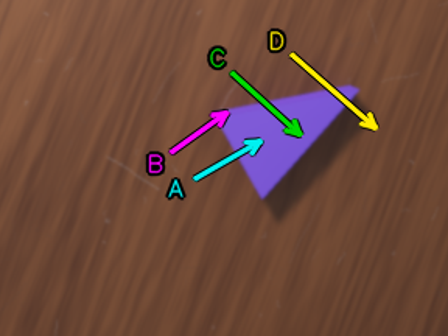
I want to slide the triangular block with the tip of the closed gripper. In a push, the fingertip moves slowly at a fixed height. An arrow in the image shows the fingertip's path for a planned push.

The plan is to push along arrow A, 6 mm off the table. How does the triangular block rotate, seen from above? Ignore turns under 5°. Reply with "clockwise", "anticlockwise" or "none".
none
